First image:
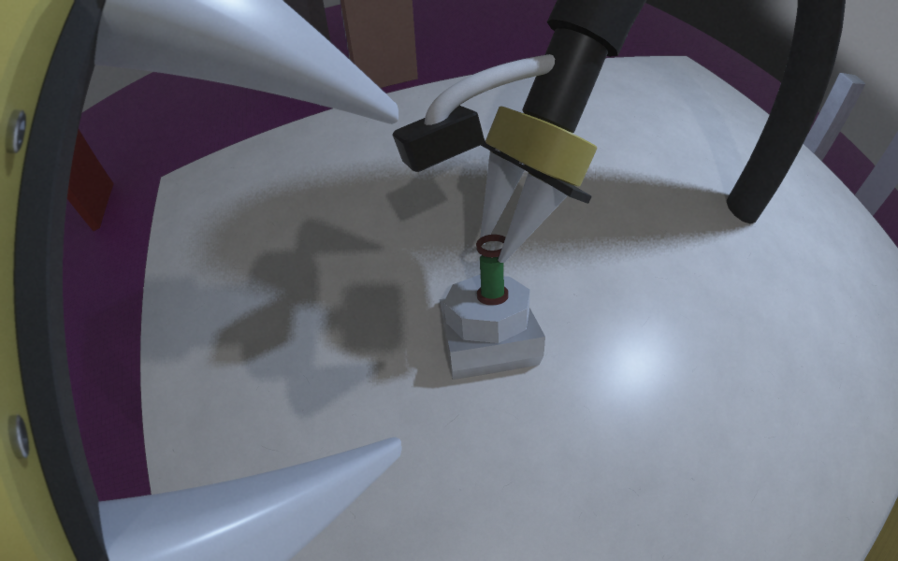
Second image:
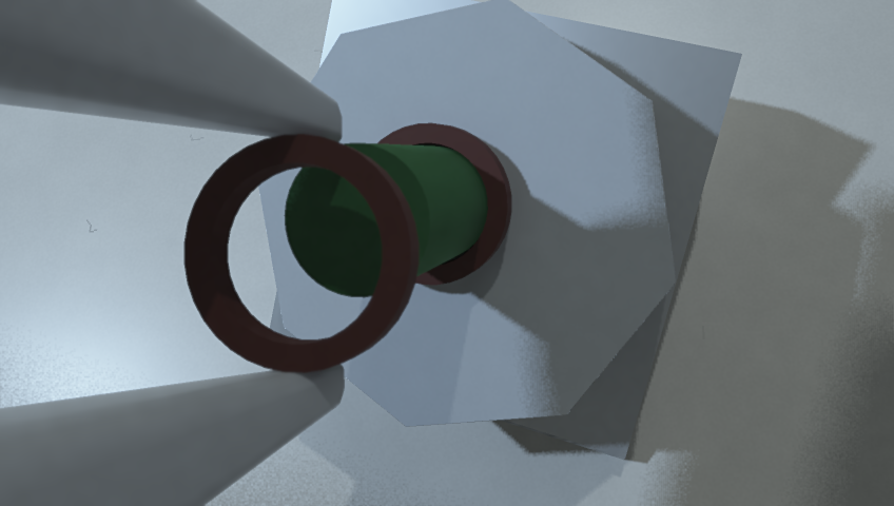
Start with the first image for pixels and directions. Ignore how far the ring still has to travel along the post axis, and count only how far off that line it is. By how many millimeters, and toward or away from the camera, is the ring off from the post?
4.5 mm away from the camera.

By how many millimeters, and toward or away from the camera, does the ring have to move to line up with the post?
4.5 mm toward the camera.

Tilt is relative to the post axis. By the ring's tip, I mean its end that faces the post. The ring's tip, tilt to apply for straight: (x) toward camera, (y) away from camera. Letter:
x

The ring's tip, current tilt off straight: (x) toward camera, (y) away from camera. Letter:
y

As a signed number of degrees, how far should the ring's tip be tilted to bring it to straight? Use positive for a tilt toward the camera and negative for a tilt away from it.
+8°

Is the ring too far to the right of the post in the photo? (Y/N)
Y

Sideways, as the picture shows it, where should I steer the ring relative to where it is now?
Further left

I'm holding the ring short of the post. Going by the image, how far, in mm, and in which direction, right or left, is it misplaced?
1.6 mm, right
